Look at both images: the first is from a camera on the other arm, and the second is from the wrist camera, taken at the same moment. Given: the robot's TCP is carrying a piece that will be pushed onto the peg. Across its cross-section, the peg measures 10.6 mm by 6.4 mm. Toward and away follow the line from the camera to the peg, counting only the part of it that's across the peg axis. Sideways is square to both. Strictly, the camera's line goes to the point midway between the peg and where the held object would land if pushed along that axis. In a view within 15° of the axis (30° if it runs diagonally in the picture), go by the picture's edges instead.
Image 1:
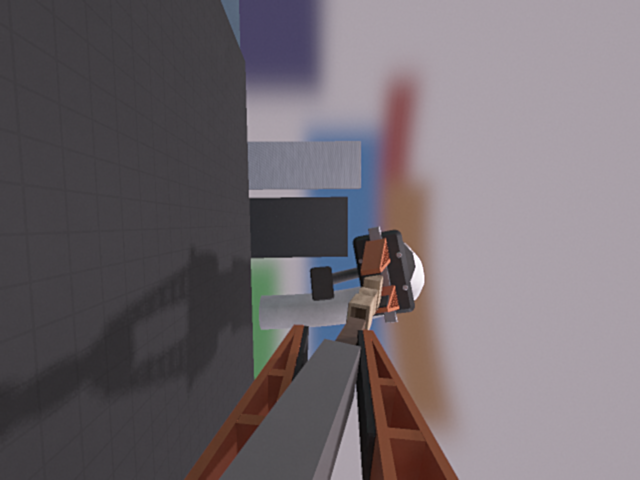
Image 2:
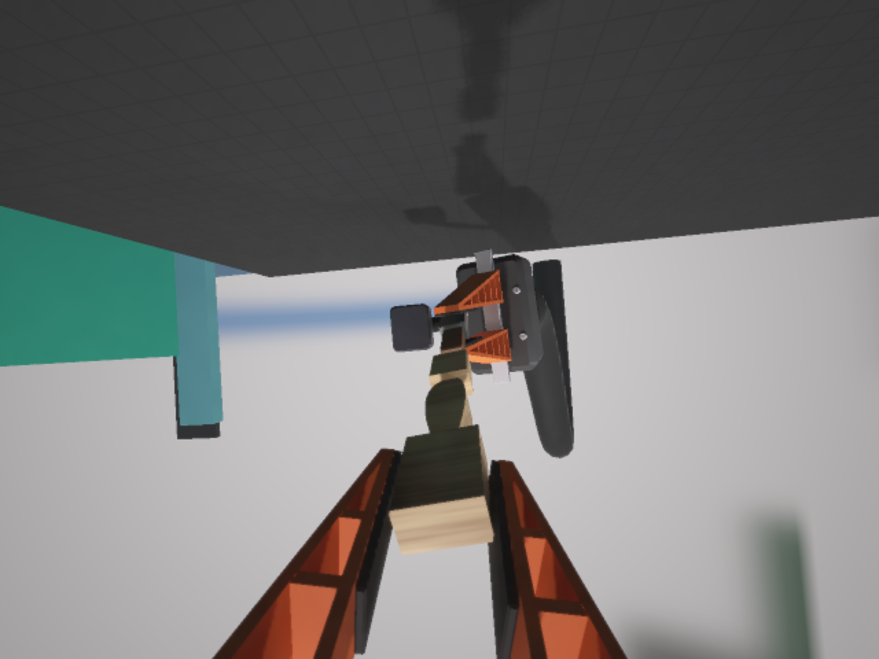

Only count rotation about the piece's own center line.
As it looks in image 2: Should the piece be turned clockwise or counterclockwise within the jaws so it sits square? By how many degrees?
Clockwise, 18°
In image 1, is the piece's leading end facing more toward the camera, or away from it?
Toward
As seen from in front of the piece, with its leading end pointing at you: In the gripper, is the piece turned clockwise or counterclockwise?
Clockwise
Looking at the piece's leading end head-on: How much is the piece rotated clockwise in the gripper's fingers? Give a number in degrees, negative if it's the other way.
18
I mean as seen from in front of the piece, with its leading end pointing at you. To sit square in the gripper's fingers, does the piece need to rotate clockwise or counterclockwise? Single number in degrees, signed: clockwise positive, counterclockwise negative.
-18
